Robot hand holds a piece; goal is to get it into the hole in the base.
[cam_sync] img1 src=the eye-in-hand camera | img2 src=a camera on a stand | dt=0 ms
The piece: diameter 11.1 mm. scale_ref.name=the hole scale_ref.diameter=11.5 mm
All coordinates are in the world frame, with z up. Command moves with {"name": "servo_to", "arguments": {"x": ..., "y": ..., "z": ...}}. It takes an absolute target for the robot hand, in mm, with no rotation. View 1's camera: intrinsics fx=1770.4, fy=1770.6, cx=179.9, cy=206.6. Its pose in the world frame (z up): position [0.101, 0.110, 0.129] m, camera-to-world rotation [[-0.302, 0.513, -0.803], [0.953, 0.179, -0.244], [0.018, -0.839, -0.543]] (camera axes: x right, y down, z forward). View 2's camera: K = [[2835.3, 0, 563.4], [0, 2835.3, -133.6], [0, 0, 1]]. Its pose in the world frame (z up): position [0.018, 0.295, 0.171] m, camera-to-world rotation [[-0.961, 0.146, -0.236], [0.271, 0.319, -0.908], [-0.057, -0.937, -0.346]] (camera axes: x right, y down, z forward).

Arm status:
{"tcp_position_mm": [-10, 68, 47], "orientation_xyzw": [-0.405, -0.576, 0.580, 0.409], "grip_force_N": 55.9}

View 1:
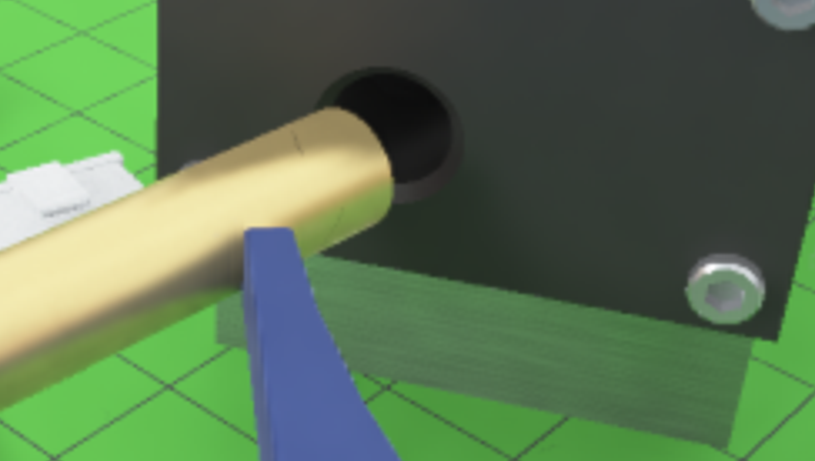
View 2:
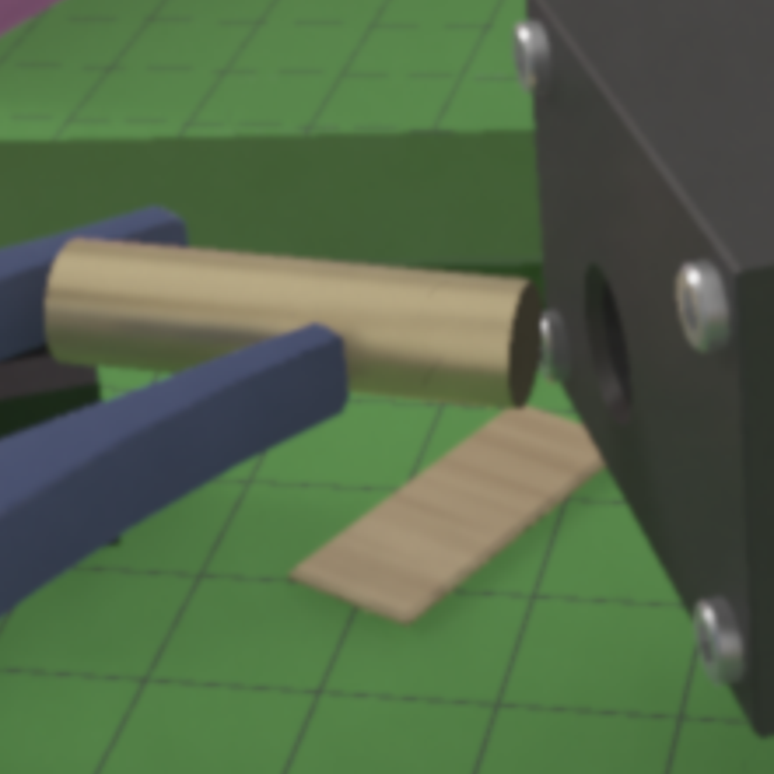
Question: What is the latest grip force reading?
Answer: 55.9 N
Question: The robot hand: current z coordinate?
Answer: 47
